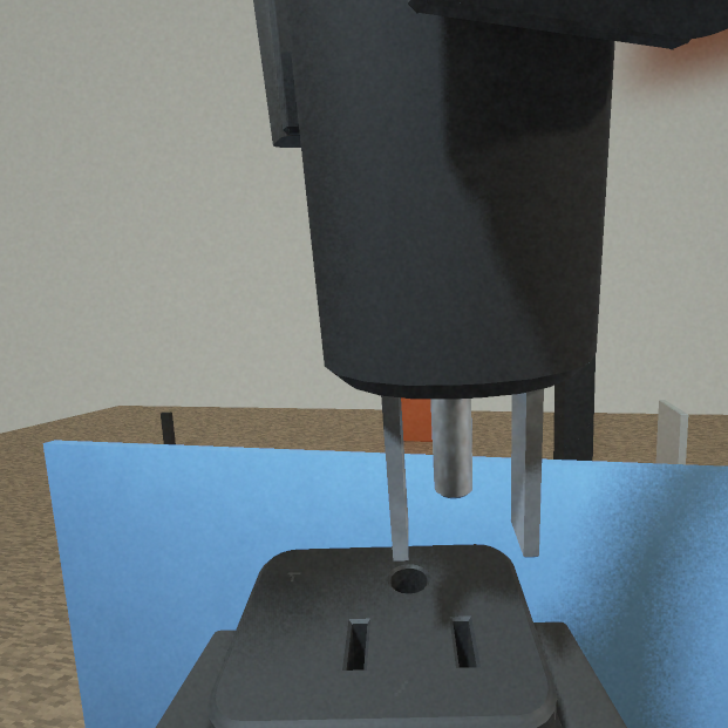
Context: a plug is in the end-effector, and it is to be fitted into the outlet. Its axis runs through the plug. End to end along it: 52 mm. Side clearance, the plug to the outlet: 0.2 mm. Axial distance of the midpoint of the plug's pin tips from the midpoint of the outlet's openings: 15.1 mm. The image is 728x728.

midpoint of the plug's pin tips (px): [457, 516]
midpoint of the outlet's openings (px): [409, 609]
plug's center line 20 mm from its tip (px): [453, 344]
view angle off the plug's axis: 58°
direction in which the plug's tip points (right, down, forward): [0.06, 0.96, 0.29]
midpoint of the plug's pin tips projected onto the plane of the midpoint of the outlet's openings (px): [457, 621]
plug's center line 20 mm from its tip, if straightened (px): [458, 345]
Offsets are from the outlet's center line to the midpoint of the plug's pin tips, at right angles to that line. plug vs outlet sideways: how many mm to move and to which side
6.0 mm, left
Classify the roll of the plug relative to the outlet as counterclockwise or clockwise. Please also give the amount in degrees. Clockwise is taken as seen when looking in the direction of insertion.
1° clockwise
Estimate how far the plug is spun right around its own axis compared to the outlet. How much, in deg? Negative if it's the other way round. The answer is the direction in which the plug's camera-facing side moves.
-1
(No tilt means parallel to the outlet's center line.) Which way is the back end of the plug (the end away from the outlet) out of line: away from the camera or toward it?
Away from the camera
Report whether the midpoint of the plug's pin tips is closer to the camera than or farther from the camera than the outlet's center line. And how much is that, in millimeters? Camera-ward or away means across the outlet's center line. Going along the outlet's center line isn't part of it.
1.9 mm closer
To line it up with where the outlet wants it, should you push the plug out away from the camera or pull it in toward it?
Push out
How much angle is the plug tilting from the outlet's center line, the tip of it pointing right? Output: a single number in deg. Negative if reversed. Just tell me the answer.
1
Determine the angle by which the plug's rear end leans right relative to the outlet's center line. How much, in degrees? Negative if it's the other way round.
-1
